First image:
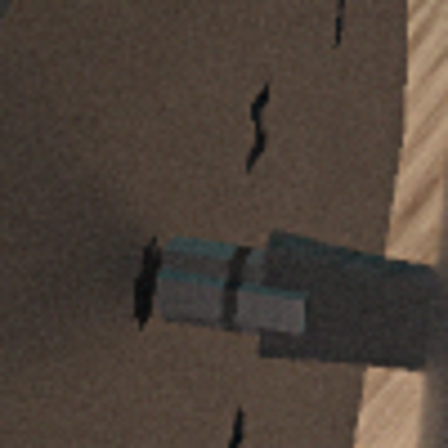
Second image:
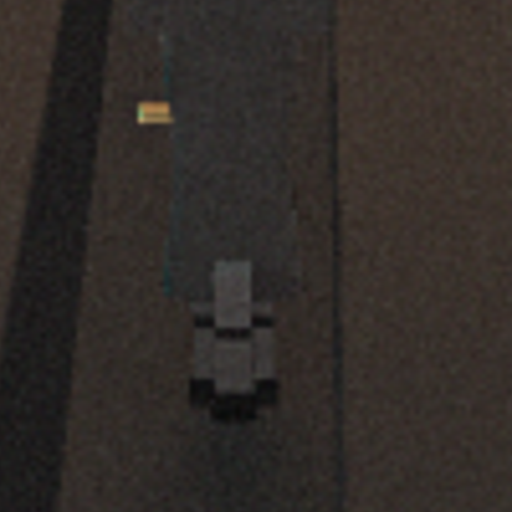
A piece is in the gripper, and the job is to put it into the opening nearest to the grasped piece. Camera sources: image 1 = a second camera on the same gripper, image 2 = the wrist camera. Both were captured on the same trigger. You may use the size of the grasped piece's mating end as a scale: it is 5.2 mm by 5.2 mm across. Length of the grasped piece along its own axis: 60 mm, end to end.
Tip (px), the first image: (166, 277)
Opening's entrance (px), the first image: (147, 283)
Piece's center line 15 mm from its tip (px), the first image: (394, 314)
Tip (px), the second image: (234, 367)
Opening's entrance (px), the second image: (234, 391)
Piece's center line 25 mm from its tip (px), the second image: (230, 45)
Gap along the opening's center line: 0.9 mm
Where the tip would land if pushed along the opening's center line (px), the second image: (235, 377)
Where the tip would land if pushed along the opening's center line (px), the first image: (153, 275)
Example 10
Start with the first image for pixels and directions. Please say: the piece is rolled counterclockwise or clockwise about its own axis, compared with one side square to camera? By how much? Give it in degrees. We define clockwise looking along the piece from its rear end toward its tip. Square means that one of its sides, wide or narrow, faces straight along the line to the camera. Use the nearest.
Counterclockwise, 27°
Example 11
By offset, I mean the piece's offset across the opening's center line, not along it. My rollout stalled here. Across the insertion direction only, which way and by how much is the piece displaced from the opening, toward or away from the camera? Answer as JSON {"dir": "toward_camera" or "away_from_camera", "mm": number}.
{"dir": "away_from_camera", "mm": 1.2}
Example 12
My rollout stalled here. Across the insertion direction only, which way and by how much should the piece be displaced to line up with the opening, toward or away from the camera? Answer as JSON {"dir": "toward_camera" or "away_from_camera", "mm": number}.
{"dir": "toward_camera", "mm": 1.2}
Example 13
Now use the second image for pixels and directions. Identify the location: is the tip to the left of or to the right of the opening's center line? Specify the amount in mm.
0.0 mm
